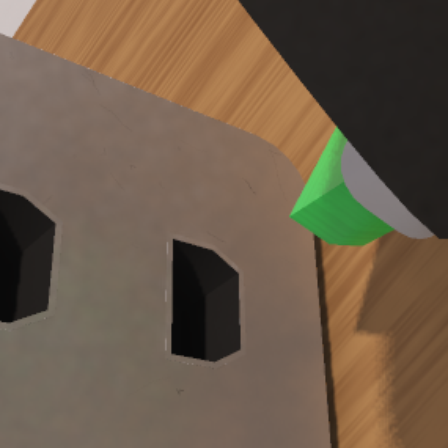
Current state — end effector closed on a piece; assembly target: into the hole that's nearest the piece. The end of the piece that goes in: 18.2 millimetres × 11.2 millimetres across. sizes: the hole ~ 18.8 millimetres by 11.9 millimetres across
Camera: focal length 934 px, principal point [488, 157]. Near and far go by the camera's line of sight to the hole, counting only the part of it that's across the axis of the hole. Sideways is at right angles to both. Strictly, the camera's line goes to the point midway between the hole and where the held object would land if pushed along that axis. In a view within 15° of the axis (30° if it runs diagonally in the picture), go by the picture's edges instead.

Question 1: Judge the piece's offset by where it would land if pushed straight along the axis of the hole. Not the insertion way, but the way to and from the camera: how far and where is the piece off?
5.3 mm too far from the camera

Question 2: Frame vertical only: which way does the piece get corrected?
Toward the bottom

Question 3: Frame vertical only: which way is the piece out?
Toward the top

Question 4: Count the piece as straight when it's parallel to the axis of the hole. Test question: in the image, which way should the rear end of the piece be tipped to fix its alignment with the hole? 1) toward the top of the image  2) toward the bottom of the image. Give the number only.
1

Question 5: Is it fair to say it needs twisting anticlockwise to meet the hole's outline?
Yes

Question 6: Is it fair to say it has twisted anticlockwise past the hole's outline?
No

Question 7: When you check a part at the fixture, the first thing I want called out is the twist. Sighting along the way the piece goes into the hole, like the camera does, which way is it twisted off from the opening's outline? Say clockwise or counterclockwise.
clockwise

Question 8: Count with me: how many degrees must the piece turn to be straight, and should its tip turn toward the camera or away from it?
15 degrees, toward the camera.

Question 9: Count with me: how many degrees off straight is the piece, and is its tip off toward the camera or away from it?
15 degrees, away from the camera.
